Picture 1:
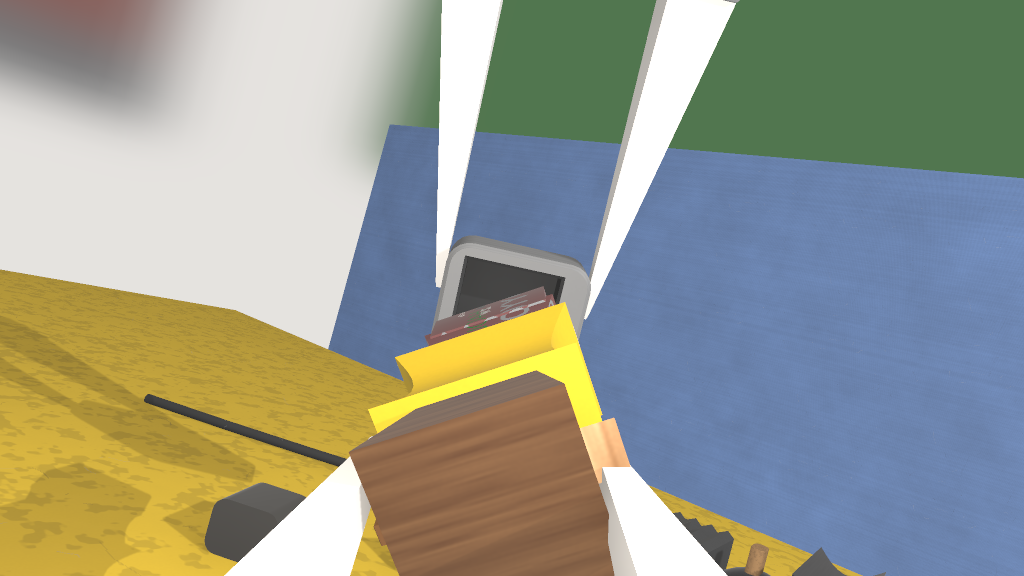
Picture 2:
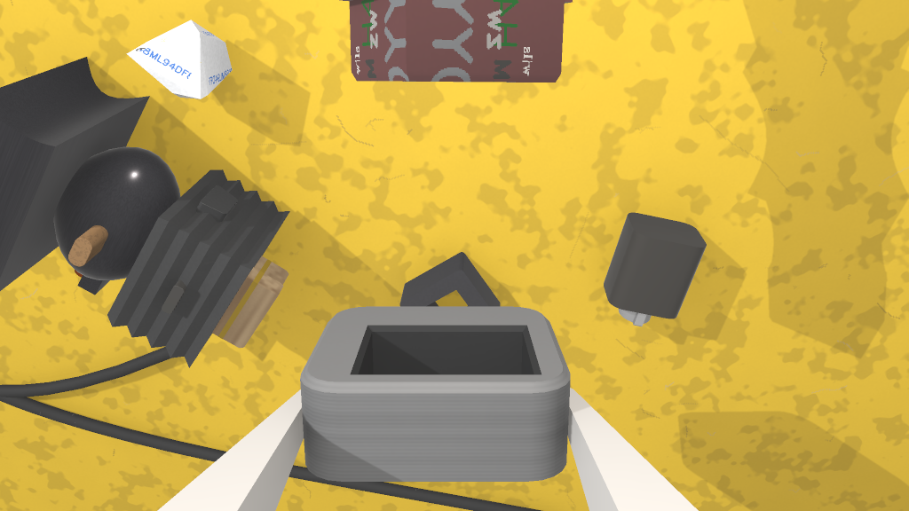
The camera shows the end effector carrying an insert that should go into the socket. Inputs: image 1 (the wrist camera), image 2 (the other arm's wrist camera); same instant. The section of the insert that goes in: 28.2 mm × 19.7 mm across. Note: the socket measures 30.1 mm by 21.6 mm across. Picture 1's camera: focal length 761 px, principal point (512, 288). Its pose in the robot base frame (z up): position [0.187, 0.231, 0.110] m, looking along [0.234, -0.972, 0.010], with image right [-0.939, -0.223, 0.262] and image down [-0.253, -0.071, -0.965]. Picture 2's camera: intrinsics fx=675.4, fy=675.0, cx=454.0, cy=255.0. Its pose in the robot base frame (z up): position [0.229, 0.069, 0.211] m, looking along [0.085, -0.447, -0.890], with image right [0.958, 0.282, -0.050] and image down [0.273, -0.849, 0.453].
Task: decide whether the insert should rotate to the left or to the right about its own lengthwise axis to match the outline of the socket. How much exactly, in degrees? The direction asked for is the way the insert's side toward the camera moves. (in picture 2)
left, 31.3°
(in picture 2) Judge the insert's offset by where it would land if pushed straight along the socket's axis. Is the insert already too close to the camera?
Yes
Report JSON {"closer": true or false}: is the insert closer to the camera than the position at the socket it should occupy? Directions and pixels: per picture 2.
{"closer": true}
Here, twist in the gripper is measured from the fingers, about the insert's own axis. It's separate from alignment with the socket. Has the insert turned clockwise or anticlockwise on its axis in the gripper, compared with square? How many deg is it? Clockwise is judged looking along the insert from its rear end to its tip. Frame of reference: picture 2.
anticlockwise, 19.0°
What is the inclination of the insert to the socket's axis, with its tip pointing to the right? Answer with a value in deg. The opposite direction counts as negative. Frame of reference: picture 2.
-0.5
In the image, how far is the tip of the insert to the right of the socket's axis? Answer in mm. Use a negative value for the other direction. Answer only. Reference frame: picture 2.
1.5
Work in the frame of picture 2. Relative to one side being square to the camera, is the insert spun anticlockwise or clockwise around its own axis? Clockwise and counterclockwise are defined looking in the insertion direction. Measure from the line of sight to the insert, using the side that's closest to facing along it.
anticlockwise
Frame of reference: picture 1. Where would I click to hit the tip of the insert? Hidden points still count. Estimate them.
(502, 338)
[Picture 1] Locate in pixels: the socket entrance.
(507, 302)
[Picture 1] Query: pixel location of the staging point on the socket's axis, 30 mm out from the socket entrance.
(507, 327)
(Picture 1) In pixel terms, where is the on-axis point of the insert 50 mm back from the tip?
(497, 412)
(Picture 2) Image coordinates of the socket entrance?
(446, 347)
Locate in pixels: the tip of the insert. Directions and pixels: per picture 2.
(455, 81)
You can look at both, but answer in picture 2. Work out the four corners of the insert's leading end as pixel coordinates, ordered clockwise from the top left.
(356, 80), (409, 81), (555, 82), (490, 82)
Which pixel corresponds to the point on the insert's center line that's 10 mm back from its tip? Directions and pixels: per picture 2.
(455, 17)
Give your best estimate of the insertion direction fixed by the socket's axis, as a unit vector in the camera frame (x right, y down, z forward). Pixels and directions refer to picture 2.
[0.00, 0.97, 0.25]
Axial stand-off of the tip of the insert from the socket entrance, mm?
47.5 mm
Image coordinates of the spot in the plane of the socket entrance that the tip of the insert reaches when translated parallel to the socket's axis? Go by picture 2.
(455, 351)
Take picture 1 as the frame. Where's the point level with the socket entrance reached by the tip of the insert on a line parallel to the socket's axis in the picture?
(503, 296)
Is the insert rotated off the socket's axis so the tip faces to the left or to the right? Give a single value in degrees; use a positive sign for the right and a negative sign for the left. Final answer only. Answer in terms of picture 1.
0.5
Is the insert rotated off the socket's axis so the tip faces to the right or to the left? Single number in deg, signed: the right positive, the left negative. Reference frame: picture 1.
0.5
